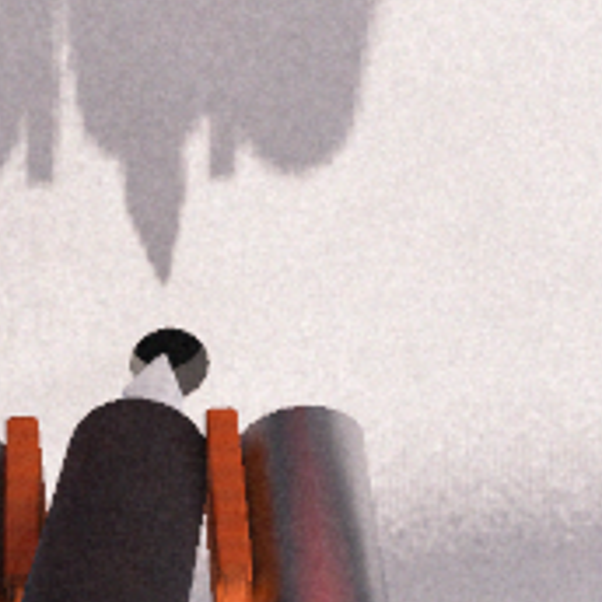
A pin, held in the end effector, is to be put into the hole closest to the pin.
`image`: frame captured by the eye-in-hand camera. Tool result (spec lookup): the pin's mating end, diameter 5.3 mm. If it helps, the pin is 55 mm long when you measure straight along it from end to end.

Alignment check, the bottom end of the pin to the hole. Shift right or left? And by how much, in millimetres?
0.5 mm right

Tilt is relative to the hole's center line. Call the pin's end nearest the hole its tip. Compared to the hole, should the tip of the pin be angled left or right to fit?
Left.

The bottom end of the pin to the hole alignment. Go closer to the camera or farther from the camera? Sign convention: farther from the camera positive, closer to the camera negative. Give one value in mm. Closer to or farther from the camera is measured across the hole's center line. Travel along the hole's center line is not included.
+2.9

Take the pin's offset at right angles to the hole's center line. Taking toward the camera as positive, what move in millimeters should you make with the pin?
-2.9 mm

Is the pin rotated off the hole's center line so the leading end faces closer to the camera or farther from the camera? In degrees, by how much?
2.8° closer

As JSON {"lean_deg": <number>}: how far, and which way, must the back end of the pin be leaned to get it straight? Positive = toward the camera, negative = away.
{"lean_deg": 2.8}

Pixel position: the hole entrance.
(169, 364)

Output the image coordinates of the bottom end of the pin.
(162, 358)

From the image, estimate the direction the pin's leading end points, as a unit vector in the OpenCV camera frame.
[0.11, -0.49, 0.86]

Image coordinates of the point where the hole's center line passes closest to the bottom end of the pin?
(171, 387)

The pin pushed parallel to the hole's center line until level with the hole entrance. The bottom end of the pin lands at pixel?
(160, 335)

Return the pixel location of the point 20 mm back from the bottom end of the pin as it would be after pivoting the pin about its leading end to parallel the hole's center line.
(173, 467)

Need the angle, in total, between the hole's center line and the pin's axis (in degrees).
9.3
